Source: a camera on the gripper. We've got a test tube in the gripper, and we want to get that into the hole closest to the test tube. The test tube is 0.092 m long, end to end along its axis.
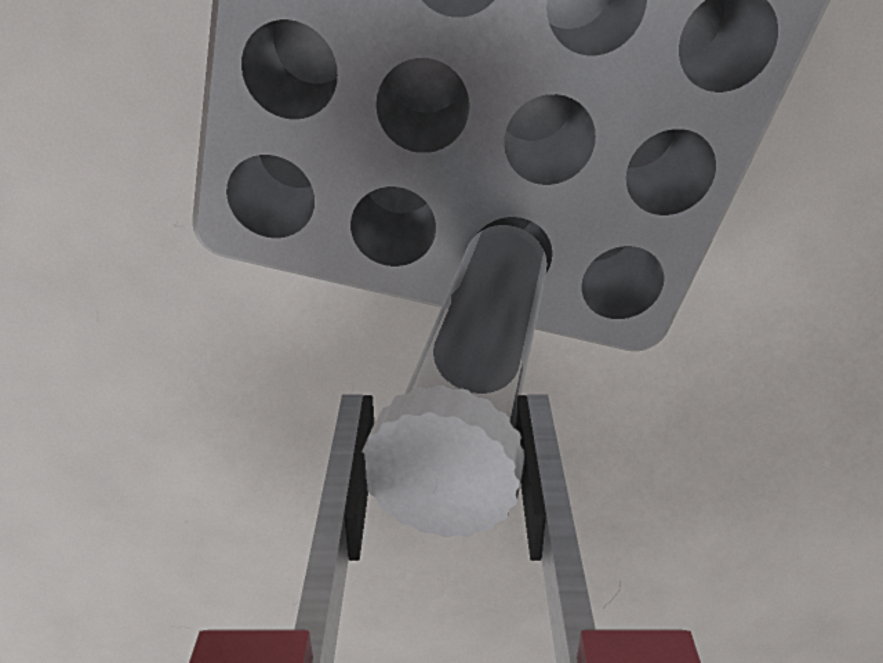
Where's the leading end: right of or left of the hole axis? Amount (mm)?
1.7 mm left

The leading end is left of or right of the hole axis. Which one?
Left

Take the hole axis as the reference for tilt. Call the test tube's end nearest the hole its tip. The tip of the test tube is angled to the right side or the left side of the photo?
It is angled to the right side.

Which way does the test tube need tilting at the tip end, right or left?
Left

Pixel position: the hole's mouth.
[510, 256]

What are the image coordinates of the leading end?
[505, 262]

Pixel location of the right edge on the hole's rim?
[552, 248]

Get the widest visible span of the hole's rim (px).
84

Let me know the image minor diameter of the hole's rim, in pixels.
75

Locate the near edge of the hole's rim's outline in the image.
[504, 217]

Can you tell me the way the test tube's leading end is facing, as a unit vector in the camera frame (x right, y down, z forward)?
[0.20, -0.51, 0.84]

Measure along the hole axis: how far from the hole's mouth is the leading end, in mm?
2.3 mm

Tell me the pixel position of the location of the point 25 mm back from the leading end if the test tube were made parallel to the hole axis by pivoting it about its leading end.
[512, 304]
